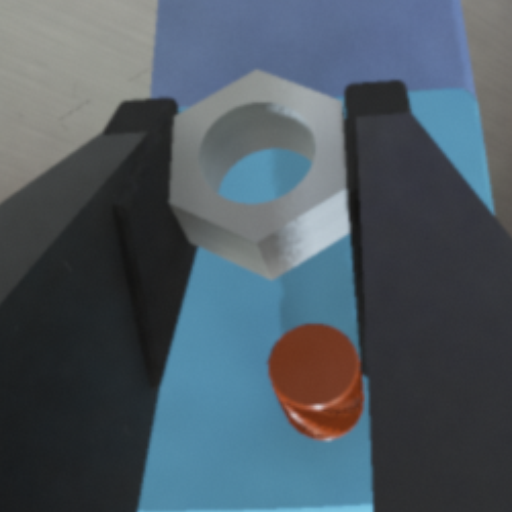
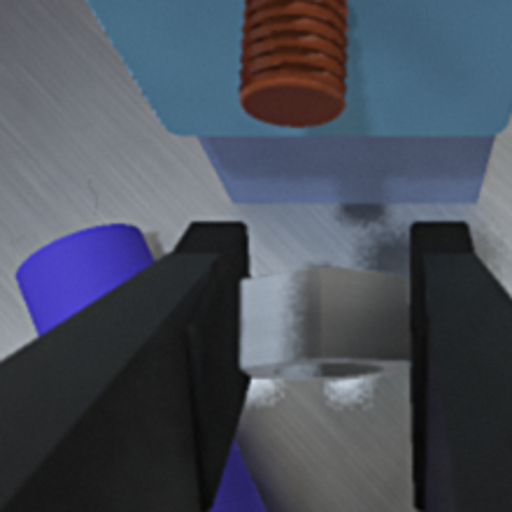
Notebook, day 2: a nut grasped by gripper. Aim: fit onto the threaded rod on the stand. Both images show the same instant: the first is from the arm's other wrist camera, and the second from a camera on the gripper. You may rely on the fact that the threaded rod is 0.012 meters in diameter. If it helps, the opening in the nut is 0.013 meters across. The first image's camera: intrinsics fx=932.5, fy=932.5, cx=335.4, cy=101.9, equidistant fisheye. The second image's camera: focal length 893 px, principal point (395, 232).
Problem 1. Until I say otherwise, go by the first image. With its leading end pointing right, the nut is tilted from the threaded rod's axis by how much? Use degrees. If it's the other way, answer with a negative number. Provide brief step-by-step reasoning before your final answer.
Leading end at (271, 195)
10 mm back along its center line: (256, 152)
If it were straight, that would be at (260, 153)
The difference has a component of 2.8 px left
At about 9.14 px/mm, that's 2.8 / 9.14 = 0.3 mm
Its tail end leans asin(0.3 / 10) = 2° that way, so its leading end points right
Answer: +2
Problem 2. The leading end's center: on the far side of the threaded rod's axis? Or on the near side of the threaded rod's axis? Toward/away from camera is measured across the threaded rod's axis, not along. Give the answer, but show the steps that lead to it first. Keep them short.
The first image: leading end at (271, 195), threaded rod at (313, 364)
The second image: leading end at (327, 286), threaded rod at (292, 107)
Let g be the gap along the axis, d the offset away from the first image's camera, and s the offset to the right in the first image
s ≈ 0.6 mm
In the first image it looks 20.5 mm out along the axis: 0.3 g + 0.95 d - 0.01 s = 20.5
In the second image it looks 21.2 mm out along the axis: 0.91 g + 0.39 d + 0.14 s = 21.2
Solving: g = 16.1 mm, d = 16.5 mm
Answer: Far side
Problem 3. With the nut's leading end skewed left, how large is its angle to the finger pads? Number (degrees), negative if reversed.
-2
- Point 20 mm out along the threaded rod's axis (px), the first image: (297, 310)
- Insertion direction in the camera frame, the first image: [0.06, 0.54, 0.84]
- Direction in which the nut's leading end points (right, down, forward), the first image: [0.10, 0.56, 0.82]
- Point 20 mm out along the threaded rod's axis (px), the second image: (285, 286)
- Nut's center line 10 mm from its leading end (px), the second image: (329, 369)
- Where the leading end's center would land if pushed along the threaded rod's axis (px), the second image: (330, 161)
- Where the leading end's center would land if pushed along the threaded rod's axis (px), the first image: (286, 250)
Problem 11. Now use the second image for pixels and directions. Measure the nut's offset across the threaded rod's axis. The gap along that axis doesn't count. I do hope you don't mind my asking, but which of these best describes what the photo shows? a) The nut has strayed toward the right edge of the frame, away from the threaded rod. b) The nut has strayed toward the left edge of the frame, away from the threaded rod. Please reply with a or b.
a
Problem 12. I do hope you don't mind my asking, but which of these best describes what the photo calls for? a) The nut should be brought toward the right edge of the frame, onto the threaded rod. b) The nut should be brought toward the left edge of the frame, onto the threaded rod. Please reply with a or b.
b
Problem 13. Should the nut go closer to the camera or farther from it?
Closer
